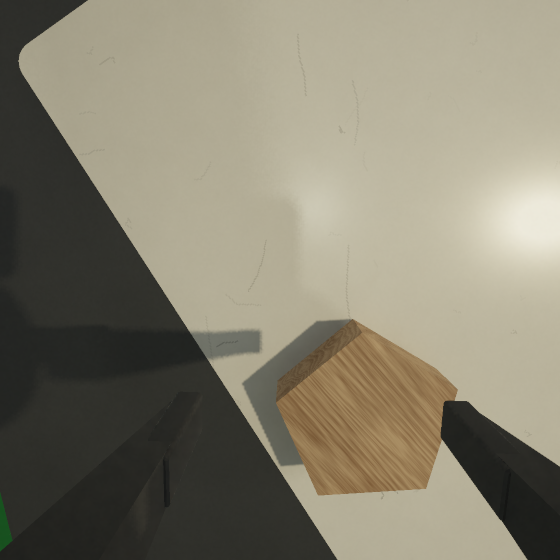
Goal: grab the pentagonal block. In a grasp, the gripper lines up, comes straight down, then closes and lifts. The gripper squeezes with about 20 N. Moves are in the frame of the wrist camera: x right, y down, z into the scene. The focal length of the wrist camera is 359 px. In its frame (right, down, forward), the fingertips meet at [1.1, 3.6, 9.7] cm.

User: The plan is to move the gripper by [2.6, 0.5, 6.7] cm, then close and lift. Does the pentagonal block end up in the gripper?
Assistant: No

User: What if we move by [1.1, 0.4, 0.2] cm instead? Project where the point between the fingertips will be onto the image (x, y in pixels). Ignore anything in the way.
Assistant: [360, 427]

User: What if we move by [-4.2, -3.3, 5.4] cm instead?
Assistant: [205, 287]

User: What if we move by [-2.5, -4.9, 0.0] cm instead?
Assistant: [228, 233]

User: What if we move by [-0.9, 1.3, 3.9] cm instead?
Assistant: [284, 410]

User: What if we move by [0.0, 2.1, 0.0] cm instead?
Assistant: [321, 493]

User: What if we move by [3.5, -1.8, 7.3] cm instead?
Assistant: [378, 318]

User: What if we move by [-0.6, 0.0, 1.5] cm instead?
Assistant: [294, 397]

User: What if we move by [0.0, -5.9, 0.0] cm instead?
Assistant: [321, 195]
